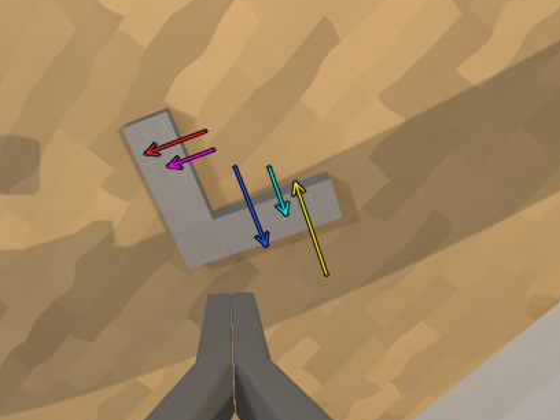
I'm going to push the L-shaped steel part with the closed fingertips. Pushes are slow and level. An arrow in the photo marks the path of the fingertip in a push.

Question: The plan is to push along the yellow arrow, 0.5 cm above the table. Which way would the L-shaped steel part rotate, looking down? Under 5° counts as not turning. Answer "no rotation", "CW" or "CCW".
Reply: CCW

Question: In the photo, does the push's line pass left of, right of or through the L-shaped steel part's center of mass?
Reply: Right of it

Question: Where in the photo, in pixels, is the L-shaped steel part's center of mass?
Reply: [222, 201]

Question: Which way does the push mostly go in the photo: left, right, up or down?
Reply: up

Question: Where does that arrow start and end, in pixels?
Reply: From [326, 274] to [295, 182]
